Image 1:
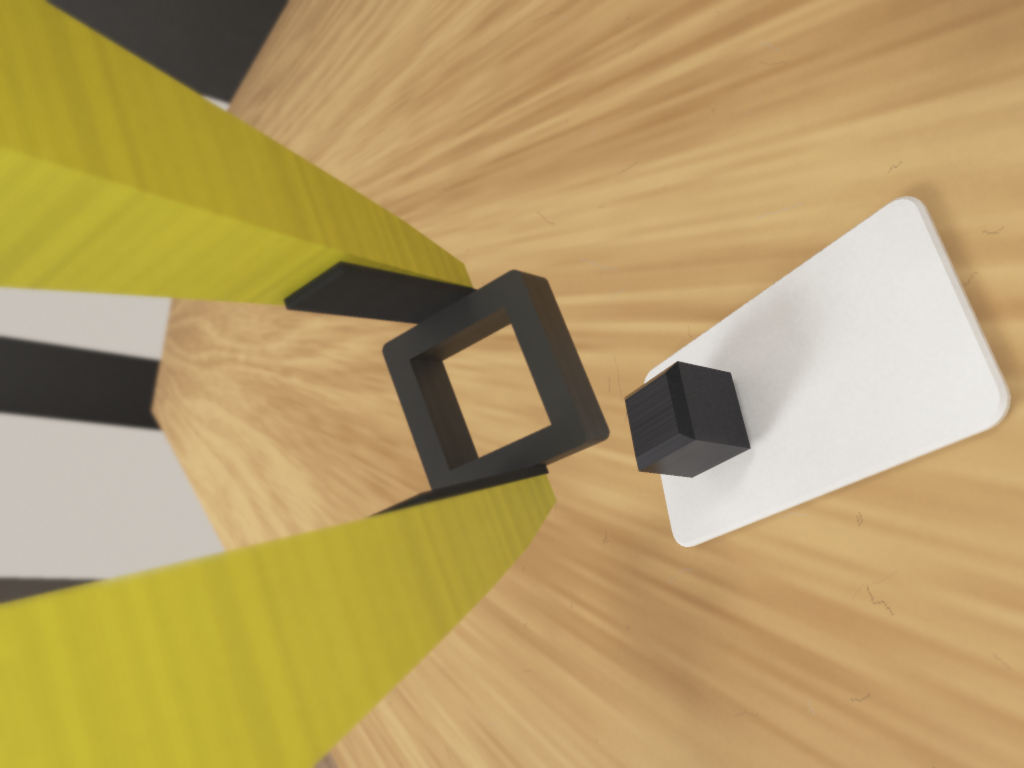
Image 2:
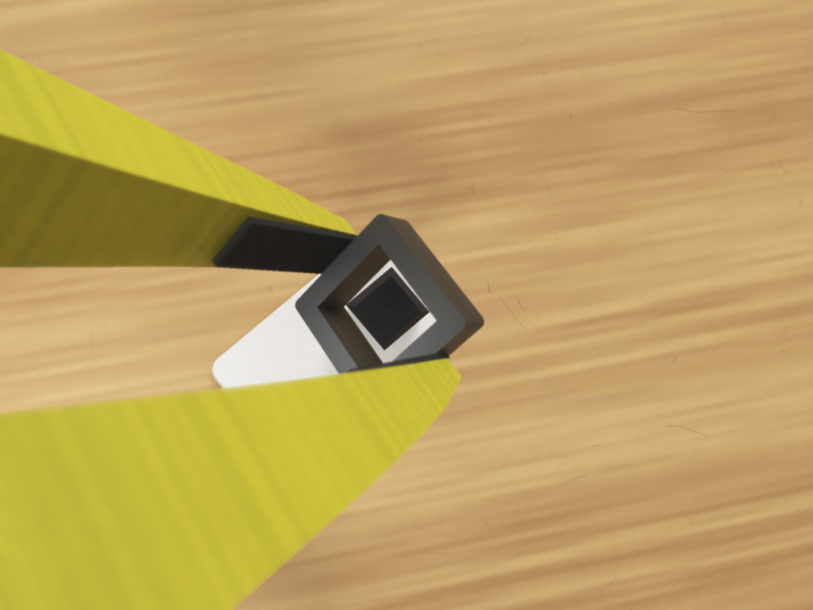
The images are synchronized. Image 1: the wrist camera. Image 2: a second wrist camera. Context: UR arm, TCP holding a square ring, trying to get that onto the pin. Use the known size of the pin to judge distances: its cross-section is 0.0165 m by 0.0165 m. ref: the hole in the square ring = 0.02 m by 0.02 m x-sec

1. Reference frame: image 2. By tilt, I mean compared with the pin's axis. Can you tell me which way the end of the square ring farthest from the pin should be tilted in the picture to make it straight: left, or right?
Right
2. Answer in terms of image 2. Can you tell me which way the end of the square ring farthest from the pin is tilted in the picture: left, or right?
Left
